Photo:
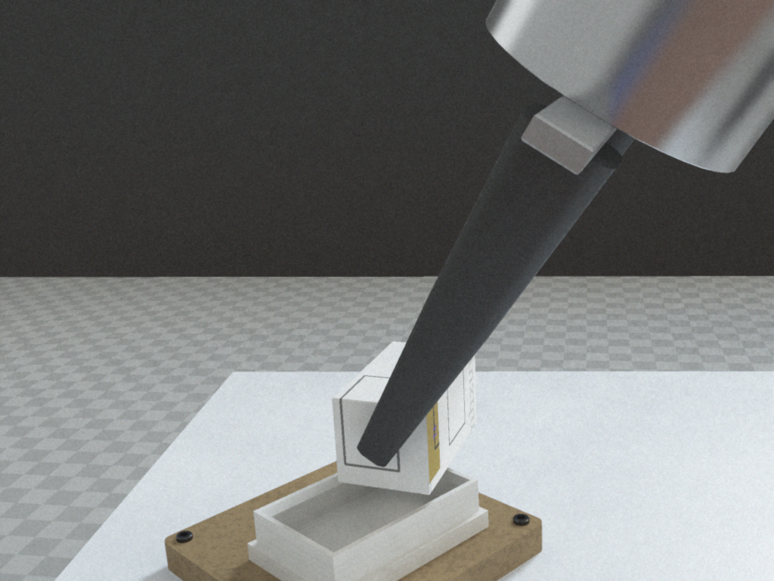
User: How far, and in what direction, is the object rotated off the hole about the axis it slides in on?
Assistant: 26 degrees counterclockwise
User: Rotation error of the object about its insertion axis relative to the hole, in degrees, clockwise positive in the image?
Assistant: -26
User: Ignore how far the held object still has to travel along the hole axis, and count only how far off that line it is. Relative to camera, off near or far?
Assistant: Far
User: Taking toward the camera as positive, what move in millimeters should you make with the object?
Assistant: 12.8 mm
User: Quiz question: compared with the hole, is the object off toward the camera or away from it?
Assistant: Away from it
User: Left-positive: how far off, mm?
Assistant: -14.2 mm
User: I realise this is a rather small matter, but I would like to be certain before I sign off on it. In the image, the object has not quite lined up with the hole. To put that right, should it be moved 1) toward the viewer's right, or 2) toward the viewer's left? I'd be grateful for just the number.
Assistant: 2
